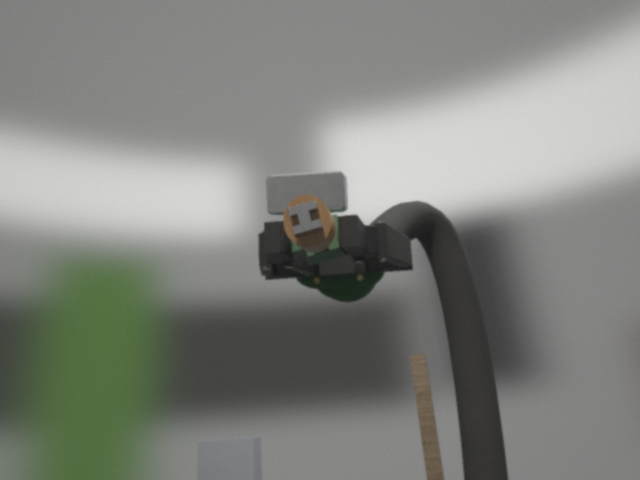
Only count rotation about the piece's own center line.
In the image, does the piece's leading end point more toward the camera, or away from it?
toward
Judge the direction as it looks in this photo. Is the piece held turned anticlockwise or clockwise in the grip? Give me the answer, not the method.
anticlockwise
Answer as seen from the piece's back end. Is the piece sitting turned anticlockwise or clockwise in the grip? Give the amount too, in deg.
clockwise, 12 degrees
